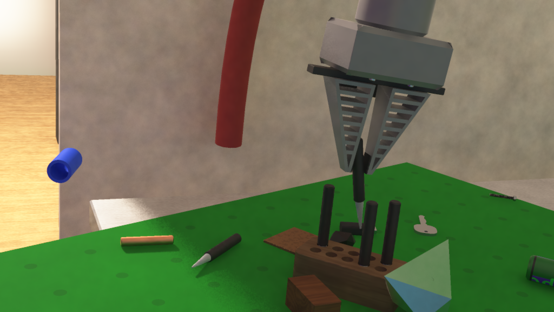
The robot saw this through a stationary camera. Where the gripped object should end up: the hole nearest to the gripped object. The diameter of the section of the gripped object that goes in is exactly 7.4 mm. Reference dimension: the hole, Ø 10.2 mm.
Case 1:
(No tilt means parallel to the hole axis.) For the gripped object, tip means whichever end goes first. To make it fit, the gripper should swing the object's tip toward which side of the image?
Left

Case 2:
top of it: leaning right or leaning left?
left

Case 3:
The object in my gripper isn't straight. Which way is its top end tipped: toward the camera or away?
Toward the camera.

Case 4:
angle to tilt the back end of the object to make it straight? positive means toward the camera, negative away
-4°
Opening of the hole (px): x=353, y=253
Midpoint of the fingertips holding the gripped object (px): x=356, y=171
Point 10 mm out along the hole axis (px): x=355, y=242
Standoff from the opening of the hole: 2.31 cm
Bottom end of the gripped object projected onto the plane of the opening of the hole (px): x=357, y=253
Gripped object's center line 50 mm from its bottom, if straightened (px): x=367, y=173
